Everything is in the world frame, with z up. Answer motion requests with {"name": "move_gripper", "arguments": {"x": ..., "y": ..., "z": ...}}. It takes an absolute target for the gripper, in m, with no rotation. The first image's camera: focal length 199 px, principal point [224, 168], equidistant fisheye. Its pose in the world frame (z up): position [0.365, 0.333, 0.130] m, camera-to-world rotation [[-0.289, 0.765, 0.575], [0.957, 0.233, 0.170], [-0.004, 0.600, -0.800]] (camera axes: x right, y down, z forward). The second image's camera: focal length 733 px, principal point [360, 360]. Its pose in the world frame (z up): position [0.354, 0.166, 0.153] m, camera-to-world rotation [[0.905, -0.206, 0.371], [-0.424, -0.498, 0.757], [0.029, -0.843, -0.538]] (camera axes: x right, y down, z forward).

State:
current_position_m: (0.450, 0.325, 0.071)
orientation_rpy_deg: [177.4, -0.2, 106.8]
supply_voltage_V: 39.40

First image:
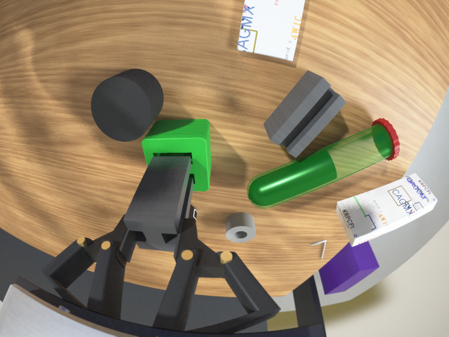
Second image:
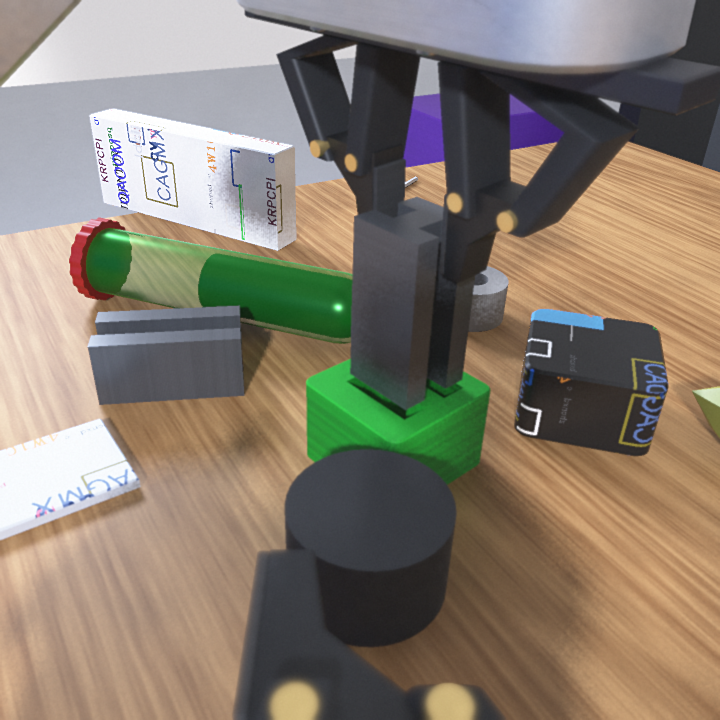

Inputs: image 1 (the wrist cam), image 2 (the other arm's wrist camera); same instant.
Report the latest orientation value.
[177.4, -0.2, 106.8]
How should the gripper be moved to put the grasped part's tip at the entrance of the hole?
{"name": "move_gripper", "arguments": {"x": 0.450, "y": 0.325, "z": 0.068}}
